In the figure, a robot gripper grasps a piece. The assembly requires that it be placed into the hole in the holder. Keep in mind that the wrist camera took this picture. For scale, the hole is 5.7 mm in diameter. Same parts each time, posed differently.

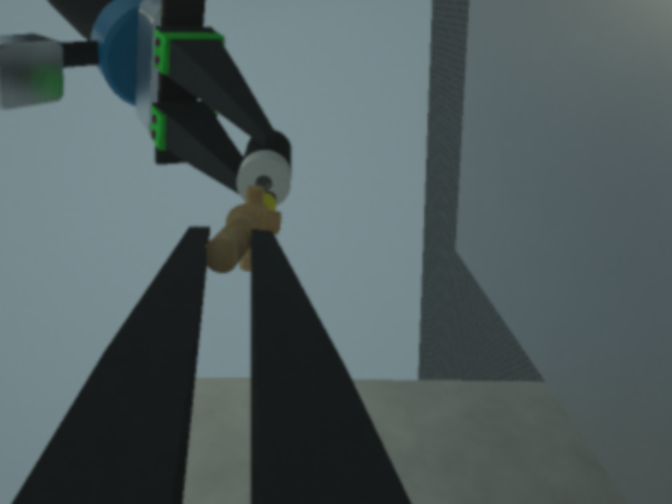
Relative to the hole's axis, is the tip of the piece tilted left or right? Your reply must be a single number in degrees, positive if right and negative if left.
+8.4
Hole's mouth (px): [263, 183]
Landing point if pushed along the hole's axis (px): [269, 190]

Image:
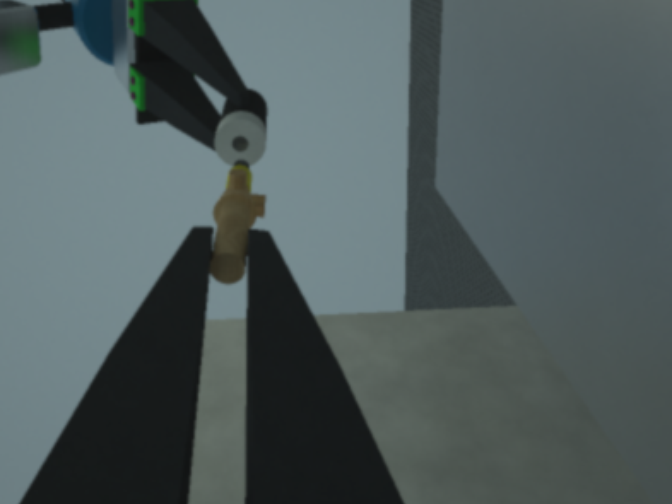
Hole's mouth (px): [240, 143]
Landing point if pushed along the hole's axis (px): [244, 145]

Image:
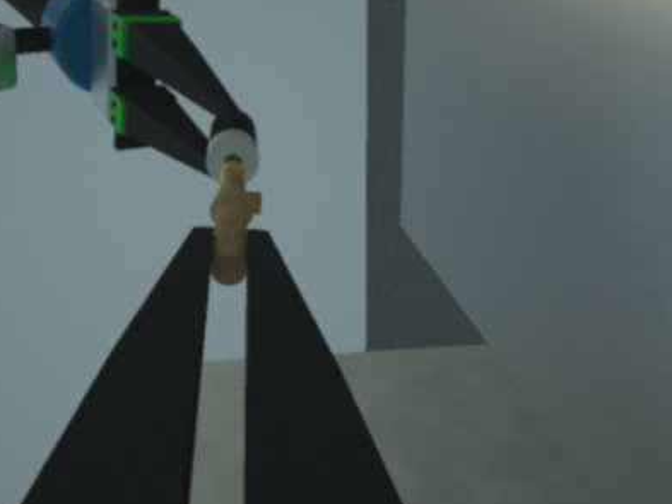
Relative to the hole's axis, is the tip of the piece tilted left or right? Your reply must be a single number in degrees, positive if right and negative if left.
+1.1
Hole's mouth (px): [232, 162]
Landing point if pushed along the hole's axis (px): [234, 151]

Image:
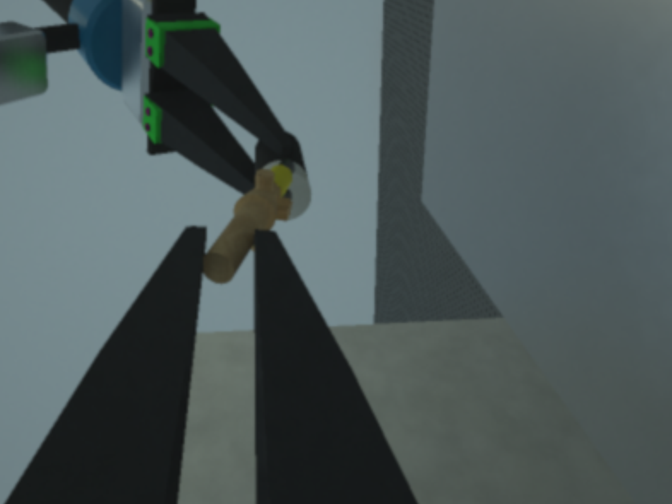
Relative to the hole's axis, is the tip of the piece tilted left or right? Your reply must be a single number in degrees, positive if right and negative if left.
+17.8
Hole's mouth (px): [283, 196]
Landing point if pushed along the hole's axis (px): [286, 163]

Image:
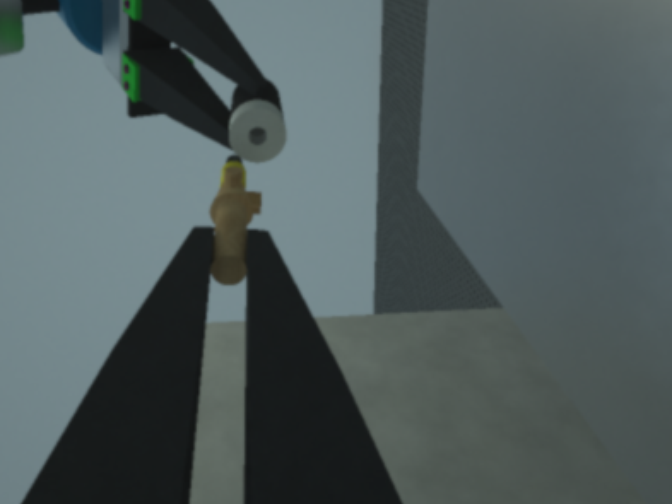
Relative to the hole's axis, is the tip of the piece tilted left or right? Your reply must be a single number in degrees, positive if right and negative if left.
0.0
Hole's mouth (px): [257, 136]
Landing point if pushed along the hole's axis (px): [234, 161]

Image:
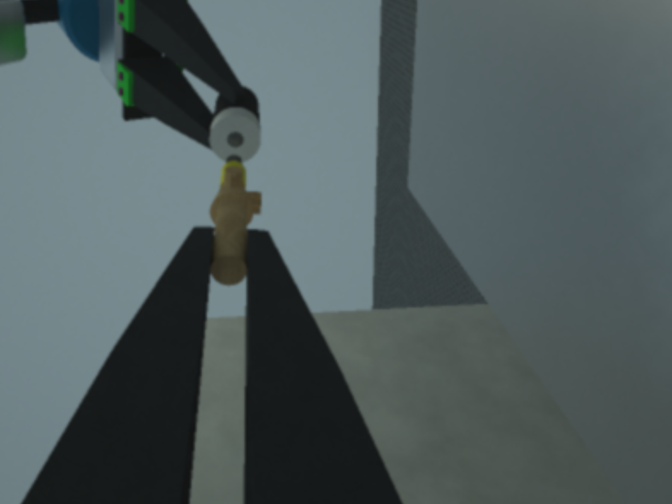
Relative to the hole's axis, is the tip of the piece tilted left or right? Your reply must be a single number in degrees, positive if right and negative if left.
0.0
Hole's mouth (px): [235, 139]
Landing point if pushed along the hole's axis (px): [235, 139]

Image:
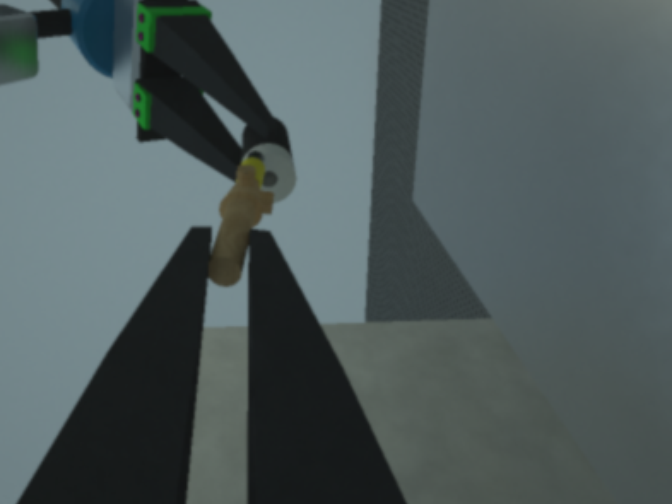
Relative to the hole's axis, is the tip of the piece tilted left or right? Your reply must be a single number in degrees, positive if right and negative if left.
+7.5
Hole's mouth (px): [268, 179]
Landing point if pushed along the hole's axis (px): [255, 153]
